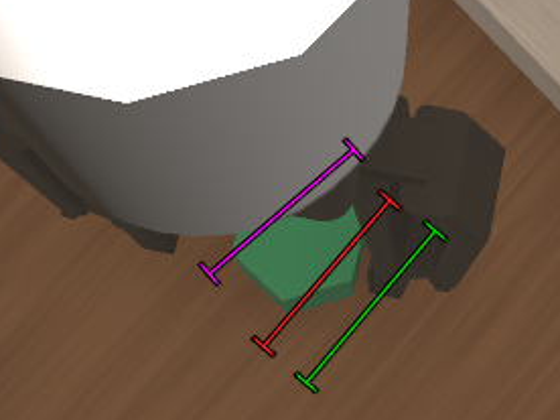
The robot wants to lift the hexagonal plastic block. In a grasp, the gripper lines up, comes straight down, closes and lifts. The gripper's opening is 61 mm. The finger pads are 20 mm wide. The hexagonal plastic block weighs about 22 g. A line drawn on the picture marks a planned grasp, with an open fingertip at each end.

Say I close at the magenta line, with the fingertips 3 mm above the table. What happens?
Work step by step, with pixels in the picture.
Open fingertips: [209, 274] and [353, 149]
Way in: clear.
The fingers overlap it by 18 mm from their tips.
Width at the pads: 36 mm
Once gripped, the pads press on it head-on.
Weight: about 22 g
Center of mass: [302, 242], 13 mm horizontally from the middle of where it's gripped
The pads can hold that.
Answer: It's held firmly, and lifts cleanly.
